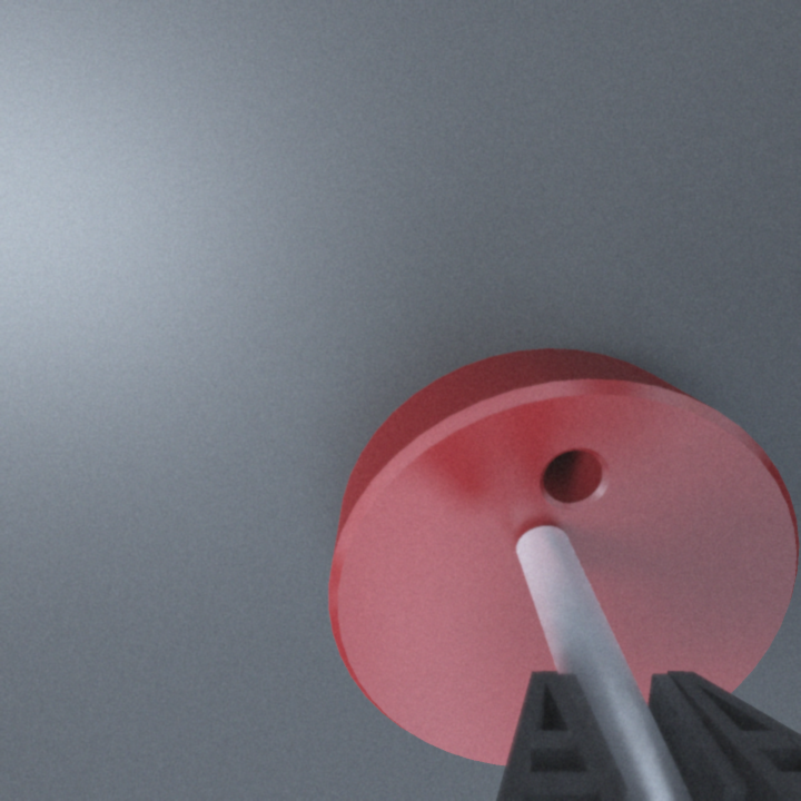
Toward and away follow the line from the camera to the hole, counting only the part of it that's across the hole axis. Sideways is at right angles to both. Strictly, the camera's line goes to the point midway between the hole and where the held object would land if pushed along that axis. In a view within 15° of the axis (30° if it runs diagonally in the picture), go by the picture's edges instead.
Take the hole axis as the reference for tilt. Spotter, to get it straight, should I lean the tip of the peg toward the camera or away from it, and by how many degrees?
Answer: Away from the camera, 9°
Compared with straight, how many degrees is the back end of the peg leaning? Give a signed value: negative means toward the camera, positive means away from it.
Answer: +9°
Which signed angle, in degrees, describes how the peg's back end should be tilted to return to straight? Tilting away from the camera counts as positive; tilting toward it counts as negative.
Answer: -9°
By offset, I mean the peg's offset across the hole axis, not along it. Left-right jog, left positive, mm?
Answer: -10.3 mm
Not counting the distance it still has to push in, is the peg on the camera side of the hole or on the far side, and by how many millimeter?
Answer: On the far side, 8.1 mm.
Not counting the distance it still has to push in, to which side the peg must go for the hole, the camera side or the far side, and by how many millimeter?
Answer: To the camera side, 8.1 mm.
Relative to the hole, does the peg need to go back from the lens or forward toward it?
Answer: Forward toward the lens, 8.1 mm.
